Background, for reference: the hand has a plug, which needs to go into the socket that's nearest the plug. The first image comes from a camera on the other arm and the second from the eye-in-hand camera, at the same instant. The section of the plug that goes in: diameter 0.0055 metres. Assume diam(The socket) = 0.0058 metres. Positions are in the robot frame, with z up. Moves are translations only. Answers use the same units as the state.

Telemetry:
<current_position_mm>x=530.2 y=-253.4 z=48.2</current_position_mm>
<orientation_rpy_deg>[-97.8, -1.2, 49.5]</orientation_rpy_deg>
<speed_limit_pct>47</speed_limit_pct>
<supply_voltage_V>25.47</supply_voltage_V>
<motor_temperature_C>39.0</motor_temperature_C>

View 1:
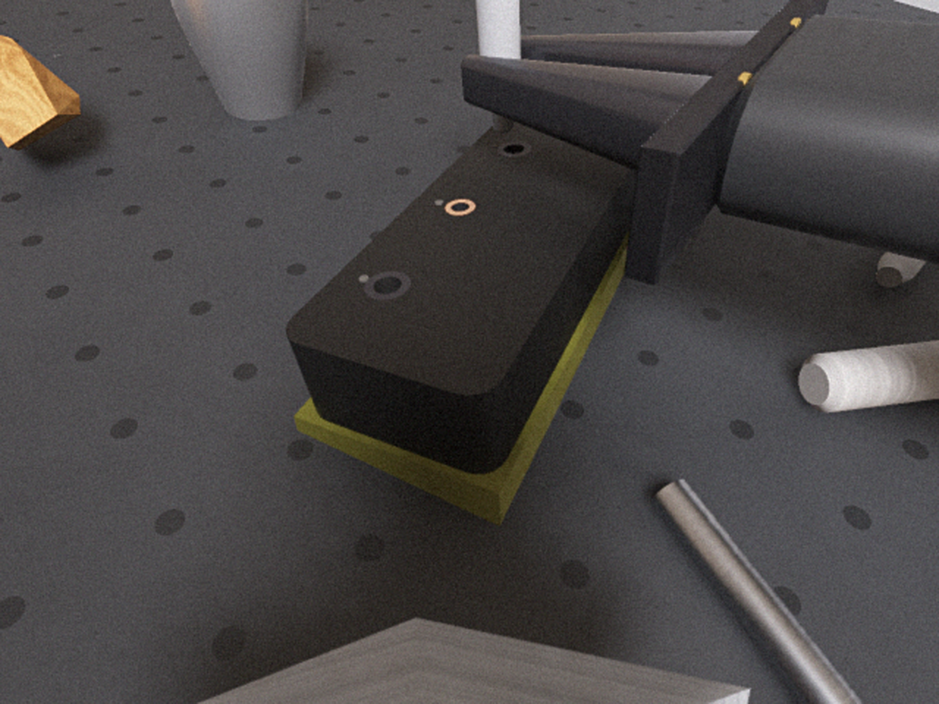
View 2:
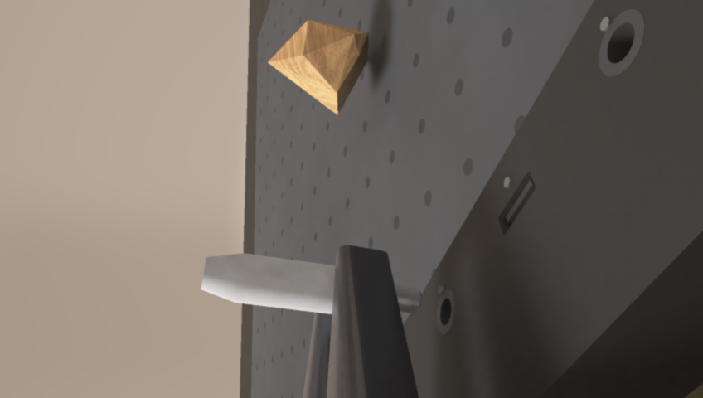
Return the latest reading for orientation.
[-97.8, -1.2, 49.5]

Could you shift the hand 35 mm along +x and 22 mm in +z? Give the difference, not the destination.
x=35.0 y=0.0 z=22.0
